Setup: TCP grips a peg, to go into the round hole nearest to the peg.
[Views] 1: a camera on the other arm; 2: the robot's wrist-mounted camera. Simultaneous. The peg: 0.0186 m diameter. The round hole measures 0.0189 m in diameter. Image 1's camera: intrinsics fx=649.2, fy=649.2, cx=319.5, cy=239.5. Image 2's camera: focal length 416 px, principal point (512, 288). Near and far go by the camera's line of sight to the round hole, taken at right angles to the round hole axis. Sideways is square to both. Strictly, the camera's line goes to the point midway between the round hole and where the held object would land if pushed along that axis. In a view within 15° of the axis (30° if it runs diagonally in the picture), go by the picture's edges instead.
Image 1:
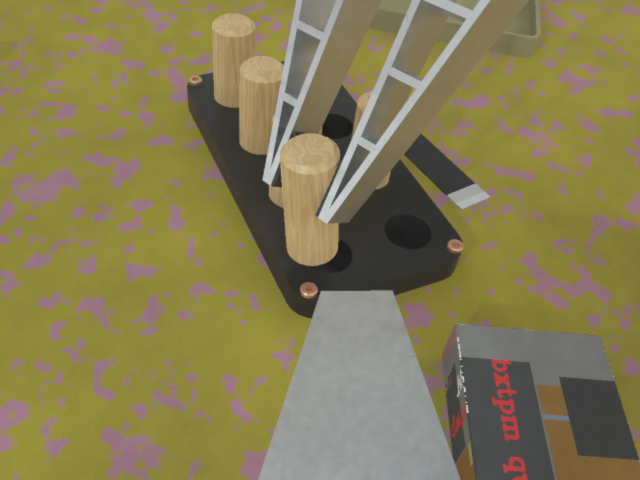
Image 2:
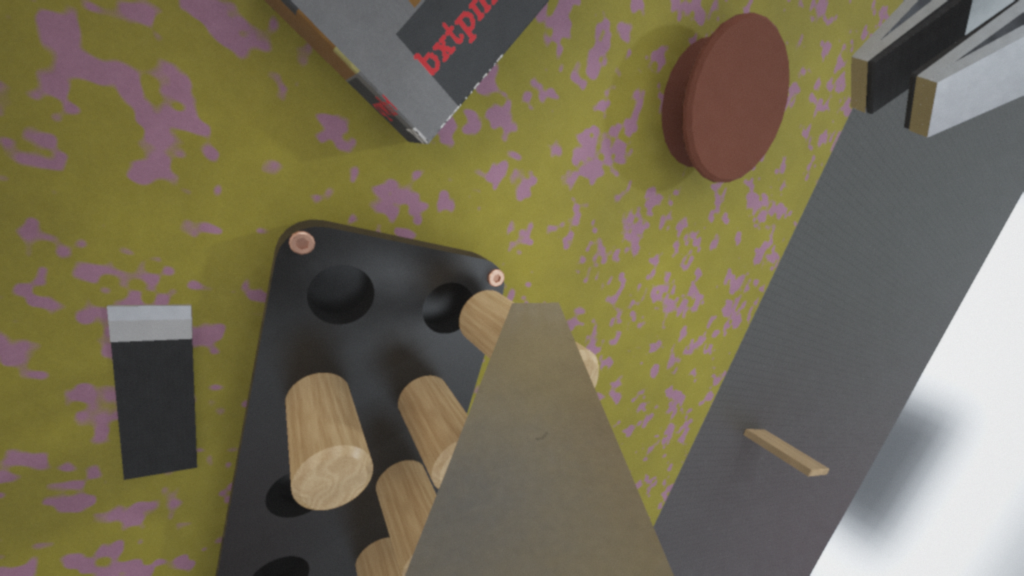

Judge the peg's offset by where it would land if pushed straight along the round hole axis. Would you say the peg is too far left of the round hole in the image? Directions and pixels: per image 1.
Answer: Yes
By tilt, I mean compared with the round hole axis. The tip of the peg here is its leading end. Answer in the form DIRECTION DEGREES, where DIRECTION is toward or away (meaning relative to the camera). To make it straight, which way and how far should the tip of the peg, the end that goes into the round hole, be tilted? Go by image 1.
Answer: toward 3
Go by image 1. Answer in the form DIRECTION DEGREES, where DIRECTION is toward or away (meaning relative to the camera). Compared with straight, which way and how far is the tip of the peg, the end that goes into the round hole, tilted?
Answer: away 3
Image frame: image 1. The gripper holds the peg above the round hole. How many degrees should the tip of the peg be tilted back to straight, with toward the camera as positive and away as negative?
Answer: +3°
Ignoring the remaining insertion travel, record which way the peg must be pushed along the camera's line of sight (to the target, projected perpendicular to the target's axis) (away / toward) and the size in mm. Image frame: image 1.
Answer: Away, 6 mm
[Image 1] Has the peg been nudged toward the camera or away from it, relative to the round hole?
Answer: Toward it
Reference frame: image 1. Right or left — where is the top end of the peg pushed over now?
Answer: It is pushed over to the left.
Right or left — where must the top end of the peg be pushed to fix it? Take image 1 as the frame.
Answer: It must be pushed to the right.
